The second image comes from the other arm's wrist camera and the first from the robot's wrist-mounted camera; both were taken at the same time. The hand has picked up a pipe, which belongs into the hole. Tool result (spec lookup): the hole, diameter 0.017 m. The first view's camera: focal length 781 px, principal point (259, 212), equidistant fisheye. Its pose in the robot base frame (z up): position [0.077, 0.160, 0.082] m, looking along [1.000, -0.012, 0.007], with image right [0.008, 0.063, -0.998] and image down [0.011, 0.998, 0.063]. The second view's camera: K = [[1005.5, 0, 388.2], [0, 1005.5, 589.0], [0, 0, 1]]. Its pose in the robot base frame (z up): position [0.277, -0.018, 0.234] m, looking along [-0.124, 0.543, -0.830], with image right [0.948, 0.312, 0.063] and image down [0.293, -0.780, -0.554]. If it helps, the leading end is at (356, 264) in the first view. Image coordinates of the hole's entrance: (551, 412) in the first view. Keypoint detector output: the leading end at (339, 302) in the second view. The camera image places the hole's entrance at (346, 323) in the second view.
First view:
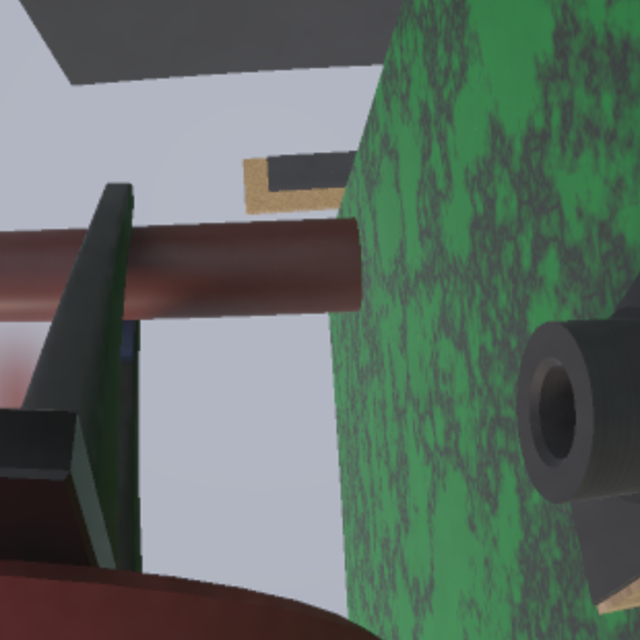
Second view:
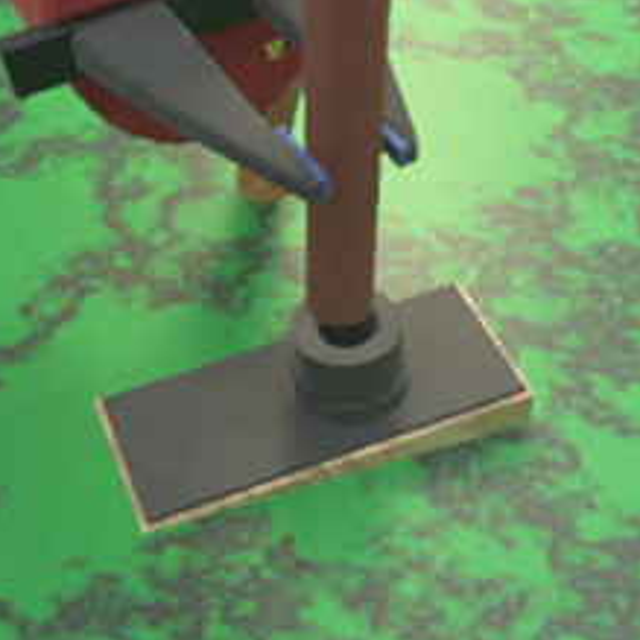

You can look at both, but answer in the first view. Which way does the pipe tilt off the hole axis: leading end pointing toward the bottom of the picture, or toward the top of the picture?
up
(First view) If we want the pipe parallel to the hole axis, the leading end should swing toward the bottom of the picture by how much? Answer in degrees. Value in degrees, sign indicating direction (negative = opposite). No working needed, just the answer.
2
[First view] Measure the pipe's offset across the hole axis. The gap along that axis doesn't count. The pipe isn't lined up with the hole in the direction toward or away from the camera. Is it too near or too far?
Too far
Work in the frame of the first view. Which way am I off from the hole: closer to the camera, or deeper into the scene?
Deeper into the scene.
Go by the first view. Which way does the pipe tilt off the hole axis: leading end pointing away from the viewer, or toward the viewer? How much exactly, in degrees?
toward, 5°
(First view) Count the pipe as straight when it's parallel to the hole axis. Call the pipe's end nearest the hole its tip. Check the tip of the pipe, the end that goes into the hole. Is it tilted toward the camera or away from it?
Toward the camera
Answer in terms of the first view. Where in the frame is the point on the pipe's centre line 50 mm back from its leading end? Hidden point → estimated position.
(75, 274)
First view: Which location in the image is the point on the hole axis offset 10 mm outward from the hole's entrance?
(499, 416)
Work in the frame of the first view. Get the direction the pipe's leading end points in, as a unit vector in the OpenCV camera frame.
[1.00, -0.04, -0.01]
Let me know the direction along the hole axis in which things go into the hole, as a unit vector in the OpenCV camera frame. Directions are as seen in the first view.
[1.00, 0.00, 0.07]
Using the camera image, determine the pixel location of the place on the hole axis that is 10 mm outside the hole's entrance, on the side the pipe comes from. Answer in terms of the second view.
(344, 297)
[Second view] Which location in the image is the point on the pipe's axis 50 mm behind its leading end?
(344, 113)
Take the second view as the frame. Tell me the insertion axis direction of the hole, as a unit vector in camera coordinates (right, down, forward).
[0.03, 0.52, 0.85]
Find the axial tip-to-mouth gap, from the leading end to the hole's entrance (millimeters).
33.9 mm
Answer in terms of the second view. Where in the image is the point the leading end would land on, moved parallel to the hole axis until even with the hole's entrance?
(348, 396)
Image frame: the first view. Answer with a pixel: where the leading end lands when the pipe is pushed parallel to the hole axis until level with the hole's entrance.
(534, 262)
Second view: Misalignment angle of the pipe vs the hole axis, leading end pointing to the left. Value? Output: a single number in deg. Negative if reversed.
5
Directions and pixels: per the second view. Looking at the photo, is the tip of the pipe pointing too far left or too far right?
It's pointing too far left.
